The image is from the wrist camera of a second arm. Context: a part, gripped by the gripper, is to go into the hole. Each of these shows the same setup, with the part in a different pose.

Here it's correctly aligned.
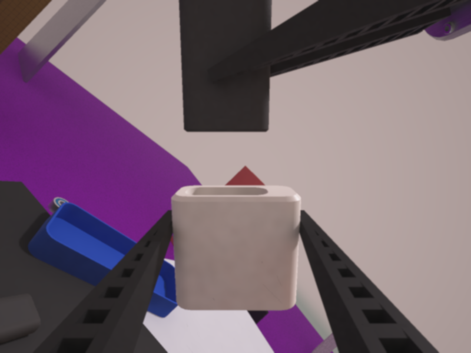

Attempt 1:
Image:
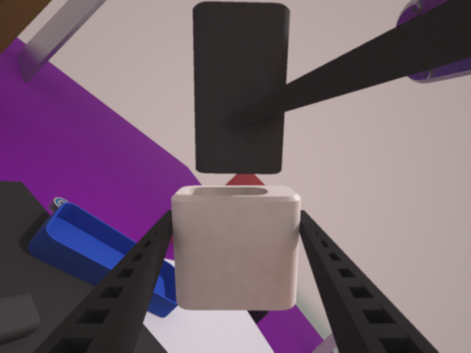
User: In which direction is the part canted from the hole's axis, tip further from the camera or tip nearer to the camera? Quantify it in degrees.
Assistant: Further, 1 degree

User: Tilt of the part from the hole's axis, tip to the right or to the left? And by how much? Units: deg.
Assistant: Left, 1 degree

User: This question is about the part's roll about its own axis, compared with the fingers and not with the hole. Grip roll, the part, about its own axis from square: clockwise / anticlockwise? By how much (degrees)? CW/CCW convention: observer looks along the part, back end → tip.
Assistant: Clockwise, 10 degrees

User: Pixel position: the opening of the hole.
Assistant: x=227, y=190

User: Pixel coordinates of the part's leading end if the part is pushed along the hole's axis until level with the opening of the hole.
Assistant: x=238, y=193

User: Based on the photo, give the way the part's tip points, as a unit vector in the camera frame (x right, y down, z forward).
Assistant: [-0.01, 0.98, 0.21]

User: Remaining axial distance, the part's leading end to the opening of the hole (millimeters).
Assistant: 9.8 mm

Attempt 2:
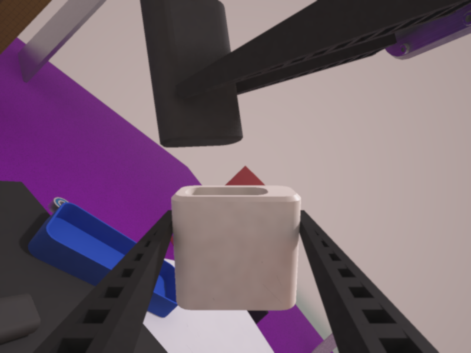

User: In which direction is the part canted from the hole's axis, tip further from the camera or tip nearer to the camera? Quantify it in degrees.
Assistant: Nearer, 12 degrees

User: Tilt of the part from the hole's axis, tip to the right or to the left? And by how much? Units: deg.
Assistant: Right, 7 degrees

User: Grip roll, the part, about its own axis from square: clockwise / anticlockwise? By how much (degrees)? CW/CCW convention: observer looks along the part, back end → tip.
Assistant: Anticlockwise, 29 degrees

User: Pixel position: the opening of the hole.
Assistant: x=227, y=190

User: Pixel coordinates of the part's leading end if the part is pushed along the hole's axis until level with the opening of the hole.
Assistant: x=205, y=191

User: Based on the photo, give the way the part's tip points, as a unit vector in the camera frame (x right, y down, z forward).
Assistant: [0.14, 0.99, -0.01]

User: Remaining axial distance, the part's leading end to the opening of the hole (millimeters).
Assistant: 21.6 mm

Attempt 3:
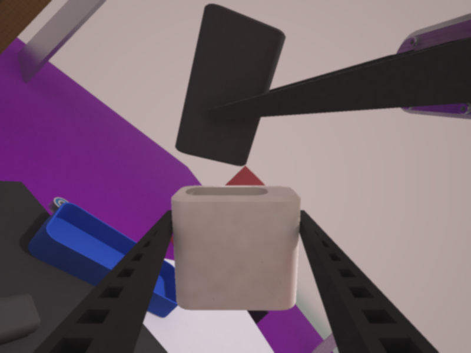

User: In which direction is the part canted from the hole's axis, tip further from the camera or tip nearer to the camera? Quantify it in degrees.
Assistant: Further, 9 degrees

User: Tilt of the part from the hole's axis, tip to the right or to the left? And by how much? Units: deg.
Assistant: Left, 16 degrees

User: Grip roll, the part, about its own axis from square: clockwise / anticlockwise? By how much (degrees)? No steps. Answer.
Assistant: Anticlockwise, 6 degrees

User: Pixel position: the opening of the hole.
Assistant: x=227, y=190

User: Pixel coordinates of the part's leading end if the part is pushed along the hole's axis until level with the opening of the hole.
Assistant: x=211, y=184

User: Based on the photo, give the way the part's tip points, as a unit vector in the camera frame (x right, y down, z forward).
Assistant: [-0.28, 0.91, 0.31]

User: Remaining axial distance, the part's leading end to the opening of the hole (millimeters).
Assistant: 14.6 mm

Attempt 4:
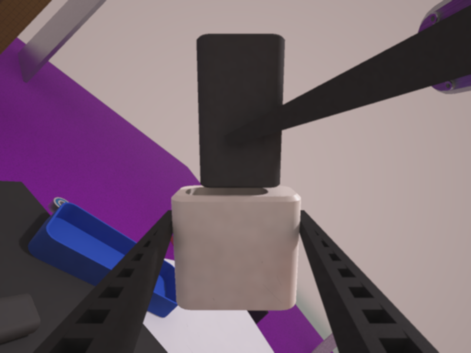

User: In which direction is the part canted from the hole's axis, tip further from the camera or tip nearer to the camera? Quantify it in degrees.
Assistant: 0 degrees

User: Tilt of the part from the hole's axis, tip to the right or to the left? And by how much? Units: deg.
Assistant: 0 degrees

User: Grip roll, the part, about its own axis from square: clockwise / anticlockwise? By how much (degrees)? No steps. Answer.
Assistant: 0 degrees

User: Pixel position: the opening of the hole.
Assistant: x=227, y=190

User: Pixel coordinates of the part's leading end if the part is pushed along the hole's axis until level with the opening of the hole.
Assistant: x=240, y=189

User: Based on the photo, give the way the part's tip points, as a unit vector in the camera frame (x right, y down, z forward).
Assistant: [0.00, 0.98, 0.19]

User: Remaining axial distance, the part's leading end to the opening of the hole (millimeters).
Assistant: 2.4 mm

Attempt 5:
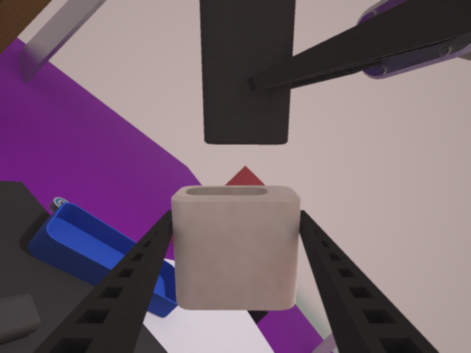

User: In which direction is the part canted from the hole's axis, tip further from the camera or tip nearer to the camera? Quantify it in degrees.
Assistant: Further, 5 degrees

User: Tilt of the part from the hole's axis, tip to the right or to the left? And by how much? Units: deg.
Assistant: 0 degrees

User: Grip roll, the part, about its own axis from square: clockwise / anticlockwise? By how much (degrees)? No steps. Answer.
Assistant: Clockwise, 26 degrees

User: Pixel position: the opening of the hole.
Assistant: x=227, y=190

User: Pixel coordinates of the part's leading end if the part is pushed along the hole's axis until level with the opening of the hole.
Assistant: x=245, y=190

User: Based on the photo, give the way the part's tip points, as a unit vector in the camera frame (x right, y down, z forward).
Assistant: [0.00, 0.96, 0.27]

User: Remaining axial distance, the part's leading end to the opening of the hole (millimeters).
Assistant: 21.7 mm

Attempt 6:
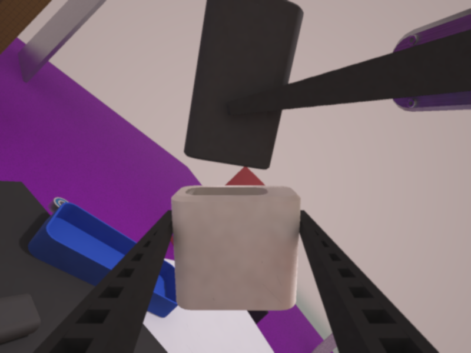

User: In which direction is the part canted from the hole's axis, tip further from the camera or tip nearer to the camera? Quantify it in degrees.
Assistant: Further, 1 degree

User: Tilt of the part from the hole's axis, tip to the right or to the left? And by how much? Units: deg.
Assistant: Left, 11 degrees

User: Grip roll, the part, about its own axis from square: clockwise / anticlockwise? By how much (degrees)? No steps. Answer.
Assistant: 0 degrees

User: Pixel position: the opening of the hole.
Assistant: x=227, y=190

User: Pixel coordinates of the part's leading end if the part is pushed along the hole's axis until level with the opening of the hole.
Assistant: x=227, y=194

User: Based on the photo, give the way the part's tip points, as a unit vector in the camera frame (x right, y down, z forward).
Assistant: [-0.19, 0.96, 0.20]

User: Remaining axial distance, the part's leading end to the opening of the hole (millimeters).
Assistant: 14.0 mm

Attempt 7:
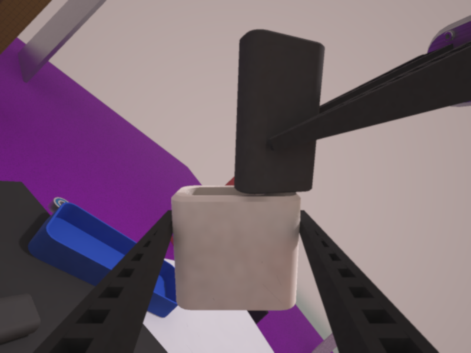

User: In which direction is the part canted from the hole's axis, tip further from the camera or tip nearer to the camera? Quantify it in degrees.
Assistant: Nearer, 1 degree

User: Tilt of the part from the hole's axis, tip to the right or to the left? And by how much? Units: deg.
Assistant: Left, 2 degrees

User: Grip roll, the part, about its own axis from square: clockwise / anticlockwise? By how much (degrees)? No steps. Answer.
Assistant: Anticlockwise, 16 degrees

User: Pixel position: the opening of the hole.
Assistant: x=227, y=190

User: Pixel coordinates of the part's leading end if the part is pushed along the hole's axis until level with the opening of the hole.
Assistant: x=273, y=191

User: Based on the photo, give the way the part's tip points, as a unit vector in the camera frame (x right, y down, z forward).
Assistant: [-0.04, 0.98, 0.17]

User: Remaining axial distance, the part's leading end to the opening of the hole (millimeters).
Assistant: 0.9 mm
